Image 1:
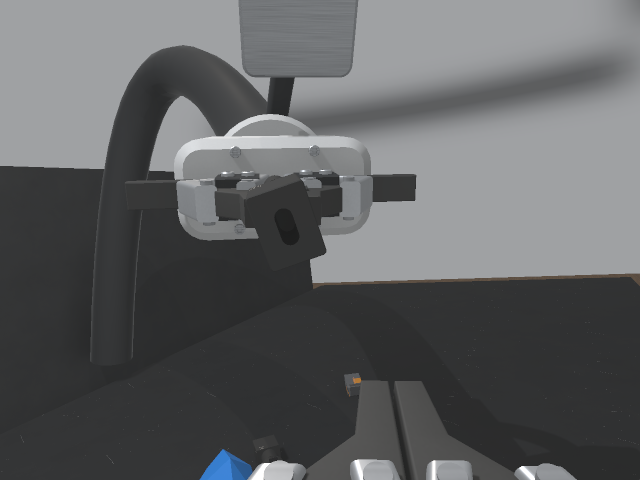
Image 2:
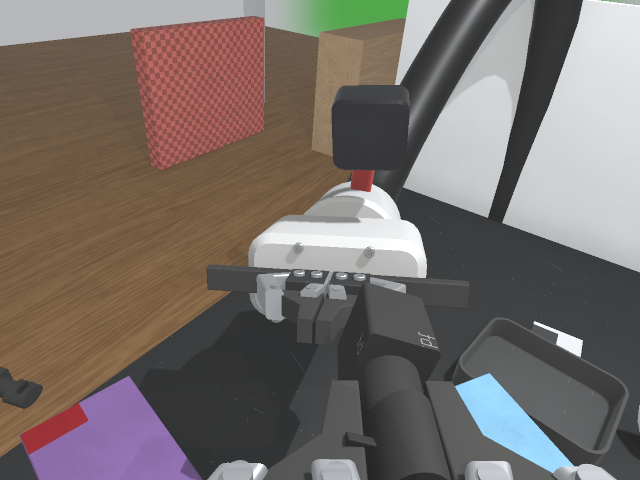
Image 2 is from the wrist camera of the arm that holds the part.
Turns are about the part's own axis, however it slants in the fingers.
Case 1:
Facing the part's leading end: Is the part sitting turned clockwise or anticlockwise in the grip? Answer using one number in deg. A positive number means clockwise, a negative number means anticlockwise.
-18
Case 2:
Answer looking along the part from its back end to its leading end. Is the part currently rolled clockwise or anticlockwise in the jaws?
clockwise
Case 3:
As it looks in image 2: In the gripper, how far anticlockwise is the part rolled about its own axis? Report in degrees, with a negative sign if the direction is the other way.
-18
